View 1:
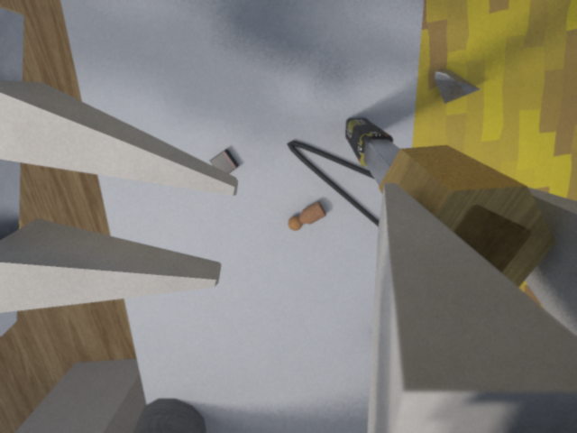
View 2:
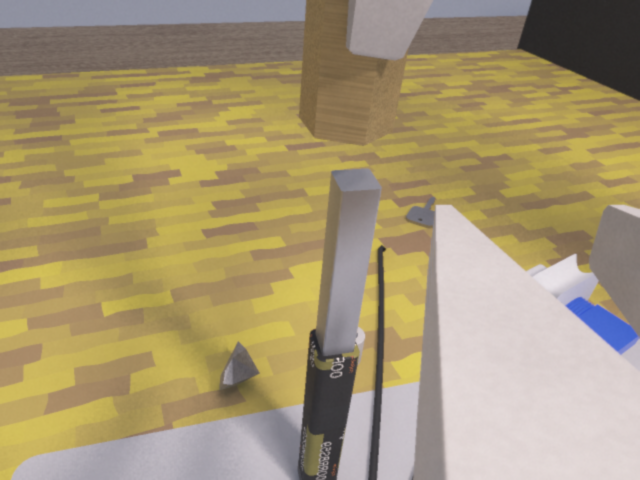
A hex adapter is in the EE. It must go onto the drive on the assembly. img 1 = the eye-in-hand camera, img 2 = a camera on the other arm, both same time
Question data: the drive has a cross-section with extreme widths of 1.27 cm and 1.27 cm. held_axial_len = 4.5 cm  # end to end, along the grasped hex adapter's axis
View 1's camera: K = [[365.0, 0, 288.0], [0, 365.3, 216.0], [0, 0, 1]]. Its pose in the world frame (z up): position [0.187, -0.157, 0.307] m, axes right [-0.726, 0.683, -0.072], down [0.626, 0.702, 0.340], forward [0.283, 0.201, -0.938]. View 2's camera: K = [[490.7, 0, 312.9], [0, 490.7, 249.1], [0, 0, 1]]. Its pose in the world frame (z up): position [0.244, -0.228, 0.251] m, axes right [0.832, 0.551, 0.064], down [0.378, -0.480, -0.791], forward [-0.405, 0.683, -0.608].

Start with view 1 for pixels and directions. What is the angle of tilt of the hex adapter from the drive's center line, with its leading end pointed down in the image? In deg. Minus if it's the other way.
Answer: -1
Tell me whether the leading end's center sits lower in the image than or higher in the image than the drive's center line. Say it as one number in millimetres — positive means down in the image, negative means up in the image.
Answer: -5.3
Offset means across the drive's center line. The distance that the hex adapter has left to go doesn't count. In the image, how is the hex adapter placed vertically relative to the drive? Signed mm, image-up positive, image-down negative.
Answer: +5.3 mm
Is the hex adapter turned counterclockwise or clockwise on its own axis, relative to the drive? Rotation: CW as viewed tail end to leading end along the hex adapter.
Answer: Clockwise
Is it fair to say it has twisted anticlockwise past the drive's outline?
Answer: No
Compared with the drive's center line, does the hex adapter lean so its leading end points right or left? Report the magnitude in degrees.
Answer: 0 degrees
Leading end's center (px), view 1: [422, 183]
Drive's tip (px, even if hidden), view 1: [407, 185]
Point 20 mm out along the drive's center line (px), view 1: [422, 202]
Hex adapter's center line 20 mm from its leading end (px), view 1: [442, 204]
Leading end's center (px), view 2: [345, 125]
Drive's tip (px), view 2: [355, 179]
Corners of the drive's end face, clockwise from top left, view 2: [330, 170], [369, 168], [382, 188], [341, 191]
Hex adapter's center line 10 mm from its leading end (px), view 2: [349, 90]
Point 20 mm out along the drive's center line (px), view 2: [364, 116]
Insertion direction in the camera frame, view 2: [-0.06, 0.79, 0.61]
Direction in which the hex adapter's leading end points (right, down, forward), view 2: [-0.08, 0.79, 0.61]
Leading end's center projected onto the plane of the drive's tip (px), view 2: [339, 180]
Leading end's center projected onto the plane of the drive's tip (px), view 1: [408, 171]
